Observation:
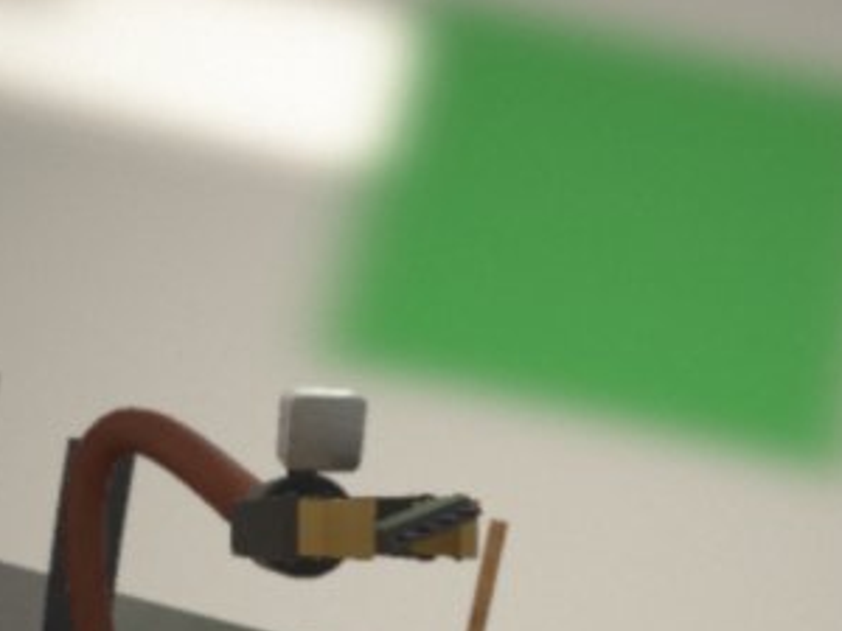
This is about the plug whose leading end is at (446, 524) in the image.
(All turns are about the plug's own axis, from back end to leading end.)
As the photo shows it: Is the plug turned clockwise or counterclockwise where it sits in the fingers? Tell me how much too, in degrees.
21° counterclockwise
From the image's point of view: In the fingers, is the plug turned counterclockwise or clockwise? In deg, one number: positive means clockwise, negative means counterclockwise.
-21
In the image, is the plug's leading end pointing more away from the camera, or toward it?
Toward
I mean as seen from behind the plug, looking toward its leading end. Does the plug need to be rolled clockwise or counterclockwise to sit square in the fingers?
Counterclockwise
